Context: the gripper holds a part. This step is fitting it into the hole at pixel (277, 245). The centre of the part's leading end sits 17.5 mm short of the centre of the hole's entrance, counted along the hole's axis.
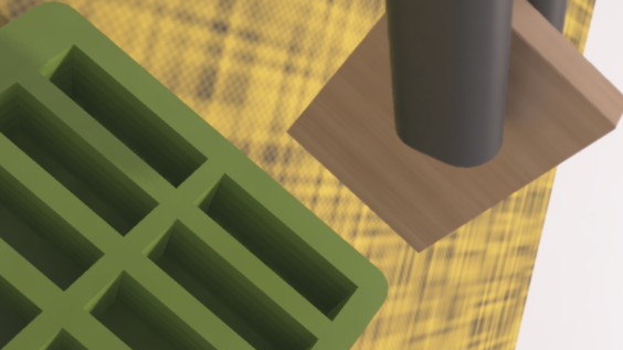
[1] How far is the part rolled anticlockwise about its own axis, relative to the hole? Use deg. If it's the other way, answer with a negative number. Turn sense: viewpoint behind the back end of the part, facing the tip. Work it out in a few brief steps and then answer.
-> Across its tip, its midline runs from (296, 122) to (426, 241)
Matched to the hole, that would run from (296, 121) to (425, 242)
So it's rolled about 0°
Answer: 0
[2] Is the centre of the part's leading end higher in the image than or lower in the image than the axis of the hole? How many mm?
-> higher, 6.2 mm
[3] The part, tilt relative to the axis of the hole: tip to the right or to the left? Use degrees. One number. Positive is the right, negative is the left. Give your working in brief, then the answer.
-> Tip at (361, 182)
30 mm back along its center line: (459, 96)
If it were straight, that would be at (439, 92)
The difference has a component of 22.0 px to the right
At about 7.17 px/mm, that's 22.0 / 7.17 = 3.1 mm
Its back end leans asin(3.1 / 30) = 6° that way, so its tip points to the left
Answer: -6
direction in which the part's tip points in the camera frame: [-0.50, 0.45, 0.74]
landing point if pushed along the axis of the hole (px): (329, 220)
